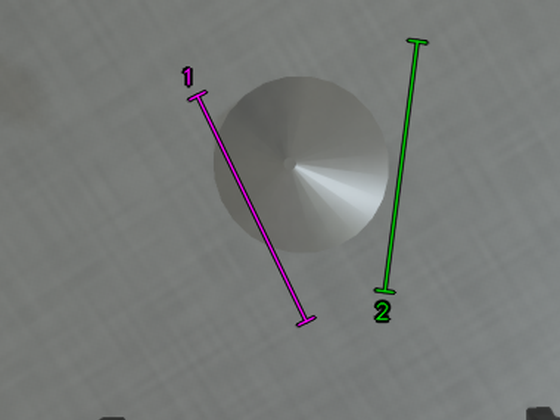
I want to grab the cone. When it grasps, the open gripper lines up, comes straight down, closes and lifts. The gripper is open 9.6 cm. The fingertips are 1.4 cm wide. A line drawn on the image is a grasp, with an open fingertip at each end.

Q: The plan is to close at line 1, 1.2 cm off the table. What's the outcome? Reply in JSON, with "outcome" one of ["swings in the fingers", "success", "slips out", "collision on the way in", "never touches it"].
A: {"outcome": "slips out"}
